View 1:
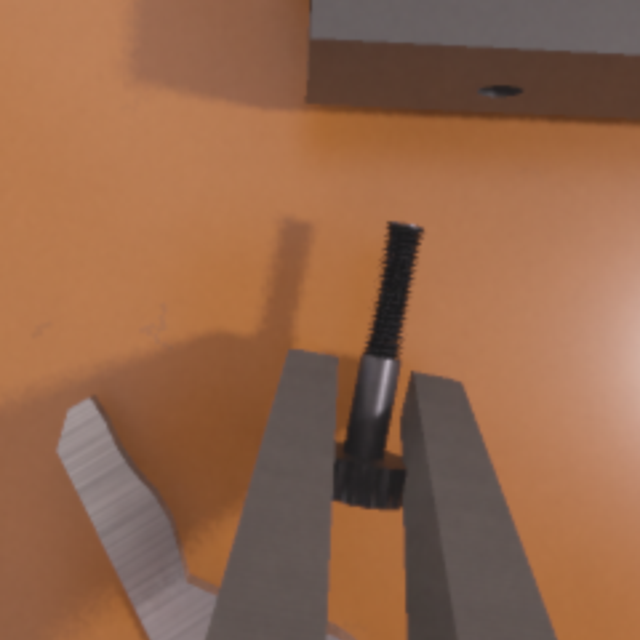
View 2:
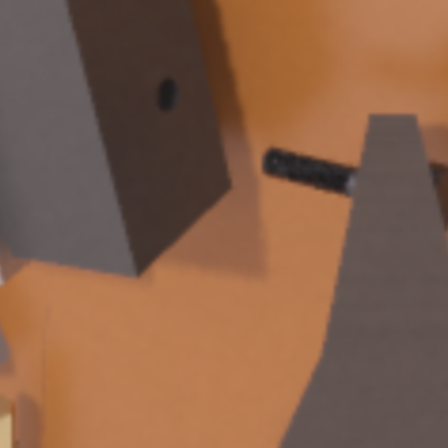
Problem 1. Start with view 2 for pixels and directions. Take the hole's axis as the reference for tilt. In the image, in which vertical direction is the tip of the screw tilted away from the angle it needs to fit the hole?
Up
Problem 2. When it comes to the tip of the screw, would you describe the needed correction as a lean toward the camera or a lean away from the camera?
Away
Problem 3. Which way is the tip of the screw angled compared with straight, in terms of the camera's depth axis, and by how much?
Toward the camera, 6°
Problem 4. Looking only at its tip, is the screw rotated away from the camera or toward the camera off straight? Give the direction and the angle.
Toward the camera, 6°
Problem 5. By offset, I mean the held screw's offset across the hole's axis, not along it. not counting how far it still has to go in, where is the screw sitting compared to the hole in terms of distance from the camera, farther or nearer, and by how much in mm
farther, 5.4 mm
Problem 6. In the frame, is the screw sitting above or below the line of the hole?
Below
